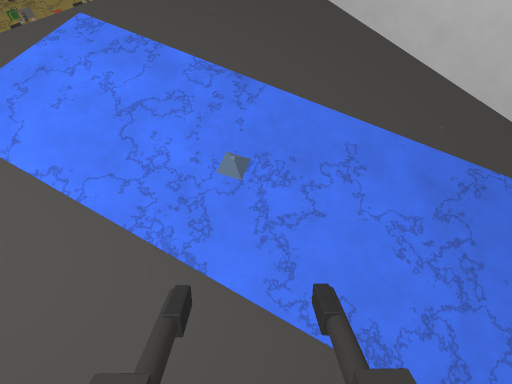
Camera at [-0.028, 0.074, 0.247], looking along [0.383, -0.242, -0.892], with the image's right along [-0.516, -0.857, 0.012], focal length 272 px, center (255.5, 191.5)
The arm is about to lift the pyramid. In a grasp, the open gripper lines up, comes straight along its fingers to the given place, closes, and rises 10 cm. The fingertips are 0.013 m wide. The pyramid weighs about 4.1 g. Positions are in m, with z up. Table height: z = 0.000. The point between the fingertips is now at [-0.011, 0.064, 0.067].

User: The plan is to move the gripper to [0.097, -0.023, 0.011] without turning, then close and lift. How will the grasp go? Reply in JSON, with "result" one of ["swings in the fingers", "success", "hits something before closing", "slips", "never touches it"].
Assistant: {"result": "hits something before closing"}

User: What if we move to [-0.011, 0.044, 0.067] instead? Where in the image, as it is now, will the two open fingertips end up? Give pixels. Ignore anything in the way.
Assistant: [221, 277] and [338, 276]

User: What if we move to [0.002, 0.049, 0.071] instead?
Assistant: [203, 262] and [319, 261]

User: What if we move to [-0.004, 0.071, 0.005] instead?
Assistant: [195, 299] and [285, 298]

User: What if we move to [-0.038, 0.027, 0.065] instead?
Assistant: [264, 302] and [384, 300]

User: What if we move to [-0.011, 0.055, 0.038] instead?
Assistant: [212, 292] and [315, 291]

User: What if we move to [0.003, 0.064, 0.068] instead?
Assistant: [182, 275] and [299, 273]

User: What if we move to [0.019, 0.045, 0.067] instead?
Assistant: [198, 238] and [308, 237]

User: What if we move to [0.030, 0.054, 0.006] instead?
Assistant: [196, 253] and [280, 253]
